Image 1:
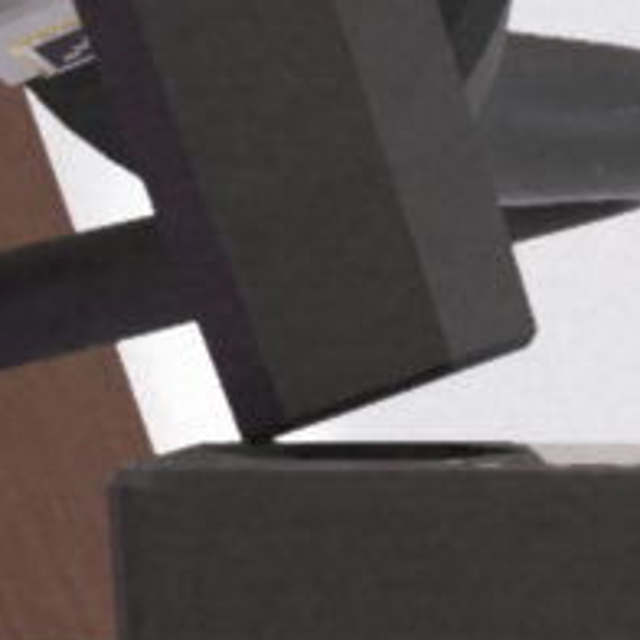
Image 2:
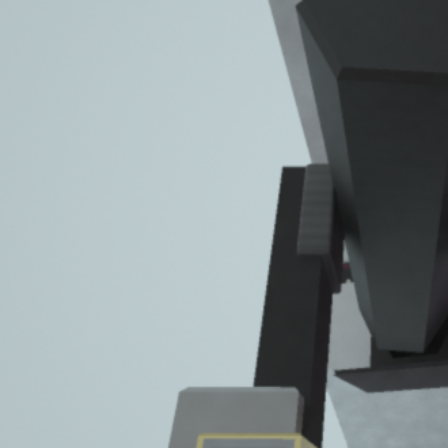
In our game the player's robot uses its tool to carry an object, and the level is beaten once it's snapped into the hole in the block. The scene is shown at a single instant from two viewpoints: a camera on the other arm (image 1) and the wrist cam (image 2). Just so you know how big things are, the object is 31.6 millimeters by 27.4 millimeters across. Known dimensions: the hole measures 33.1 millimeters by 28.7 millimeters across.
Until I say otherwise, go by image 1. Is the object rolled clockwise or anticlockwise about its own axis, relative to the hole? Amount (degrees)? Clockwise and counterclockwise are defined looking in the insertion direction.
4 deg clockwise
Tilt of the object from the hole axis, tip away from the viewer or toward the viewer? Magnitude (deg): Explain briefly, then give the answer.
If it were straight, the object would be seen about 89° from end-on
It's seen about 90° from end-on
Its back end leans 90 - 89 = 1° away from the viewer, so its tip points toward the viewer
Answer: 1 deg toward
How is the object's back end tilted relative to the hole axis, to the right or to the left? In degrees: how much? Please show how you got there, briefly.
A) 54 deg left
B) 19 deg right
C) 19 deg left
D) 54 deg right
Tip at (390, 398)
30 mm back along its center line: (280, 81)
If it were straight, that would be at (388, 59)
The difference has a component of 108.8 px to the left
At about 10.84 px/mm, that's 108.8 / 10.84 = 10.0 mm
Its back end leans asin(10.0 / 30) = 19° that way, so its tip points to the right
Answer: C
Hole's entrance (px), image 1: (364, 450)
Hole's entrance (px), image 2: (414, 317)
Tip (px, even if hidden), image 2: (403, 314)
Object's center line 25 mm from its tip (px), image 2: (403, 288)
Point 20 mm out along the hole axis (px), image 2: (395, 298)
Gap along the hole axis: 5.0 mm
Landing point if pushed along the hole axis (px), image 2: (407, 318)
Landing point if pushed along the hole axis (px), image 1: (390, 450)
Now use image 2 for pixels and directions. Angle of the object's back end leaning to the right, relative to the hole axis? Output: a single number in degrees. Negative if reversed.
+20
